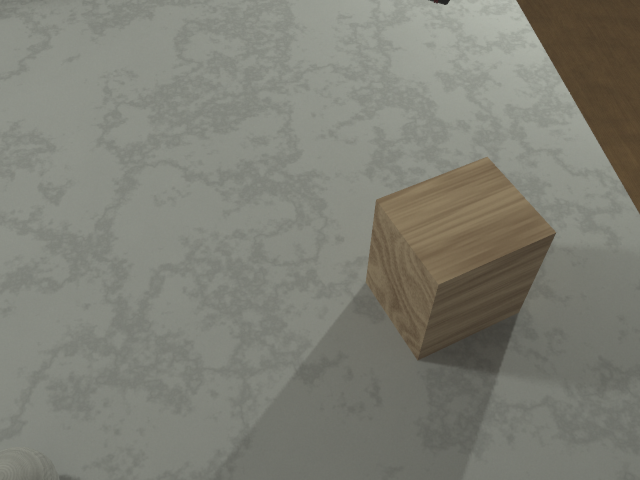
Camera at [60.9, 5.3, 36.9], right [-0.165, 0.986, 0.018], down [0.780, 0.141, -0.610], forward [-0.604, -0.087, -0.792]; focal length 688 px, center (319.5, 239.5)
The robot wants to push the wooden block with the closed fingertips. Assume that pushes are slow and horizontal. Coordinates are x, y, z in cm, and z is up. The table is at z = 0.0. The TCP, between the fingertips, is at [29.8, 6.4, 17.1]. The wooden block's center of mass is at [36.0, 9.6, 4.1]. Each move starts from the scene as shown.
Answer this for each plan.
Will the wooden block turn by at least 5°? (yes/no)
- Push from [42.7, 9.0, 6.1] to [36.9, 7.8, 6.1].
yes
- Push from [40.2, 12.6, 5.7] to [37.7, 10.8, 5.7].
no
